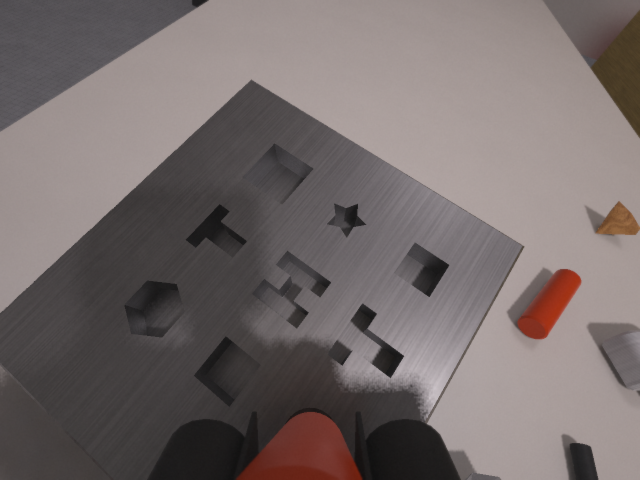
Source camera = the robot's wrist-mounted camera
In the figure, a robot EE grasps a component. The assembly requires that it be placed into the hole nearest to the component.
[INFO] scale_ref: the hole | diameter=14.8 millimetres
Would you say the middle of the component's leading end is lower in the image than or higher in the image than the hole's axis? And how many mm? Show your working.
Tip at [310, 450], hole at [310, 440]
Gap along the axis ≈ 15.9 mm
Pushed straight in, it lands at [311, 436]
Its miss has a component of 4.0 px up in the image
Scale that way ≈ 4.53 px/mm
Offset = 4.0 / 4.53 = 0.9 mm
Answer: higher, 0.9 mm
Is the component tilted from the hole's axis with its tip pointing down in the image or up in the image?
down
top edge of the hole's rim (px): [310, 407]
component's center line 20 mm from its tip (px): [307, 473]
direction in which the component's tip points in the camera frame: [0.00, 0.39, 0.92]
